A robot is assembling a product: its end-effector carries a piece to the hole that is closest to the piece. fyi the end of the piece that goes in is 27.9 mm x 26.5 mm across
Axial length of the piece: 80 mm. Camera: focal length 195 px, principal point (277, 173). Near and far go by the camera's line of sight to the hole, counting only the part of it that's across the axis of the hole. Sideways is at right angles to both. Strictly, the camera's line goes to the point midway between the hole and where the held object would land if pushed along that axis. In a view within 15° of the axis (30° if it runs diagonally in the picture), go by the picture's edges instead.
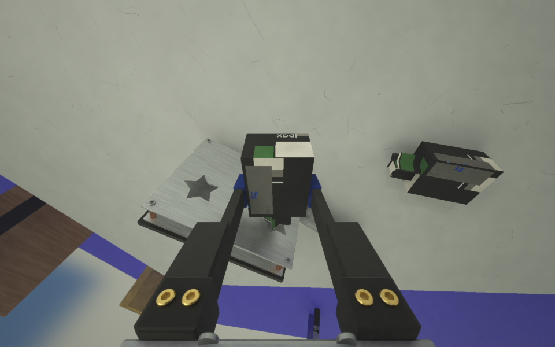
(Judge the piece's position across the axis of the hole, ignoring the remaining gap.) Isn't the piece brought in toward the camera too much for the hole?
Yes
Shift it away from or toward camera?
Away
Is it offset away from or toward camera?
Toward
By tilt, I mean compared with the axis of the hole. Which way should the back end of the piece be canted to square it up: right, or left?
It should be canted right.
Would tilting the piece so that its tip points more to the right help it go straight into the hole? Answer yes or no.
no
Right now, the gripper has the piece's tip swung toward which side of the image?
Right
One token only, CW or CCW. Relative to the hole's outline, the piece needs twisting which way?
CW
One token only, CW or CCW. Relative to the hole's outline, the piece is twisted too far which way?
CCW
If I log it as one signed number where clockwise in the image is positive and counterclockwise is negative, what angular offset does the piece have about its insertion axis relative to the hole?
-12°
